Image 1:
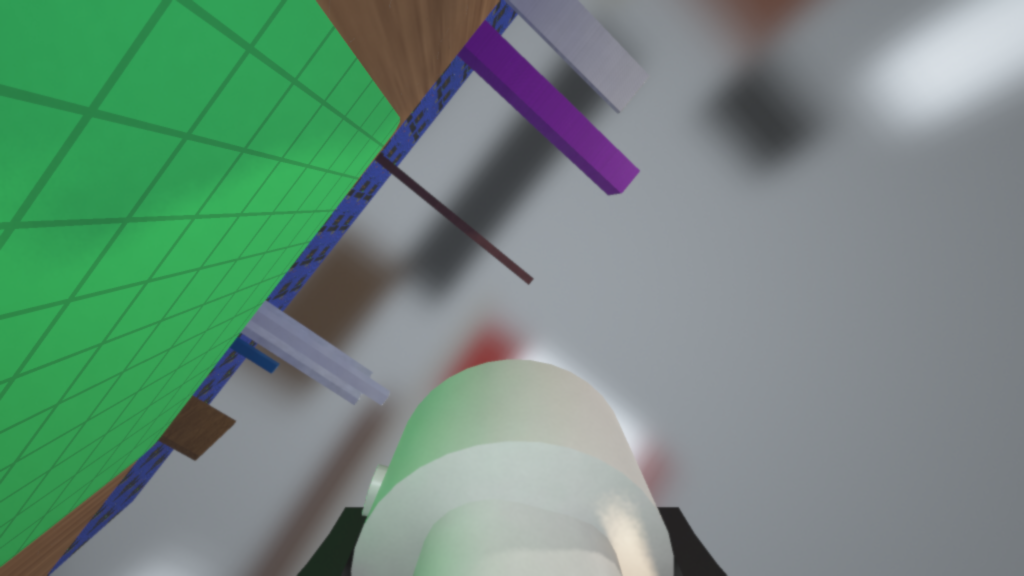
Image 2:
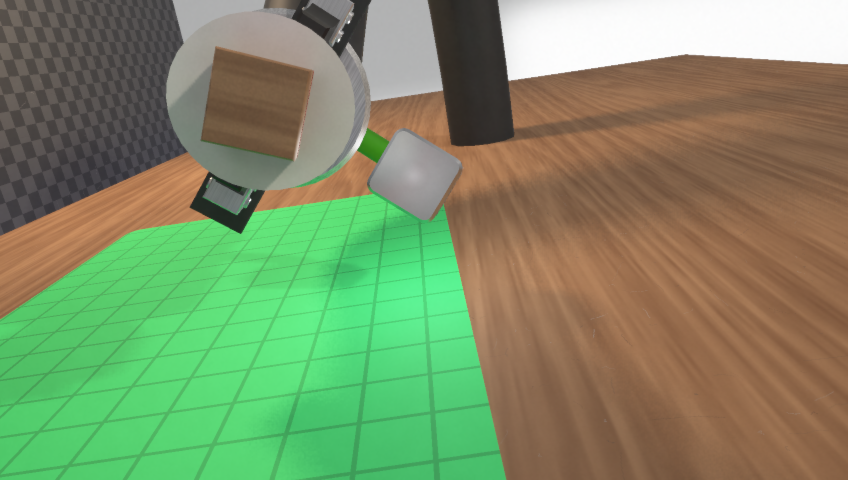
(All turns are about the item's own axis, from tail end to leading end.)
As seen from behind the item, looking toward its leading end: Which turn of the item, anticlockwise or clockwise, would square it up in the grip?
anticlockwise
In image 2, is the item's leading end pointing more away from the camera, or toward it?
toward
